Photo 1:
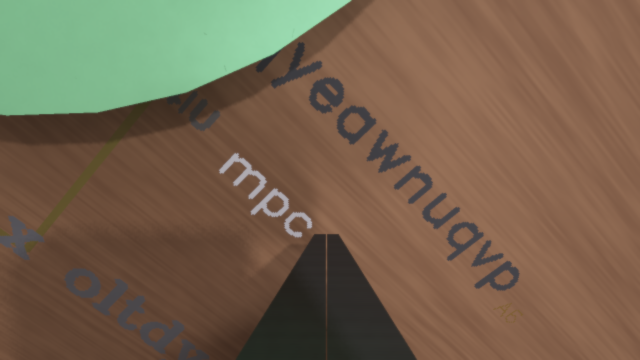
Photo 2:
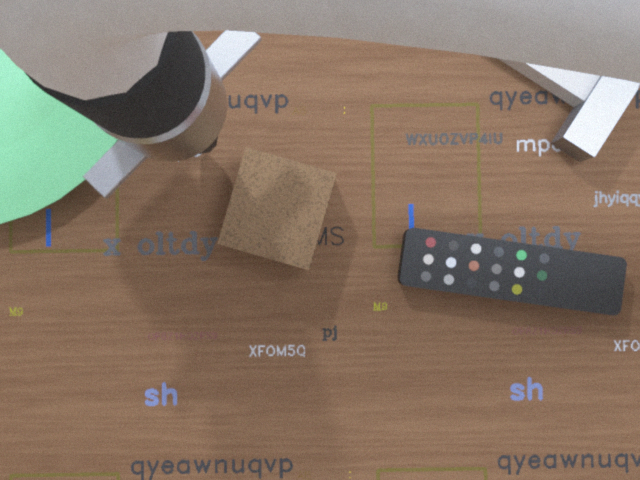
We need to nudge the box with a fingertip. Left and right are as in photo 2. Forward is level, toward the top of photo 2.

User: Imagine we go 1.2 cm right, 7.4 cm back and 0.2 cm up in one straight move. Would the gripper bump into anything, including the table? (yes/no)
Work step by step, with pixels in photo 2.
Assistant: Path of the gripper's tip: (204, 140) to (219, 245)
Height above the table: 1.5 cm to 1.8 cm
After 4.8 cm, a finger hits the box at (228, 206).
Answer: yes
